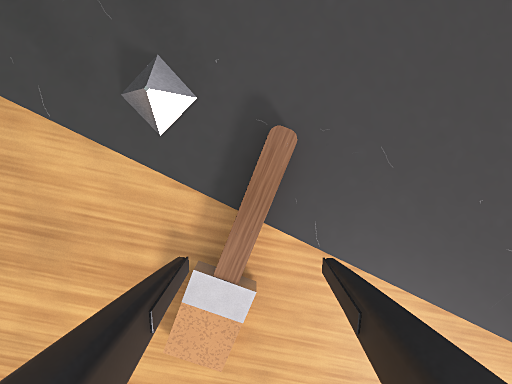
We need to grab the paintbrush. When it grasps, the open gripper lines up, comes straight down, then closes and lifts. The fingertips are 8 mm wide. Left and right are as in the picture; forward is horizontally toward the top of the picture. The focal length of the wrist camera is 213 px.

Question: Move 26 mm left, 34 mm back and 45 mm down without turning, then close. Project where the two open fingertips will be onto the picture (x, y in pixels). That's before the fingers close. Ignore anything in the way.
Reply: (174, 276) and (263, 277)

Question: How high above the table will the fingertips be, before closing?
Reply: 9 mm

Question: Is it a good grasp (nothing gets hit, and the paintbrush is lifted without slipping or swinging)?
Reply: Yes
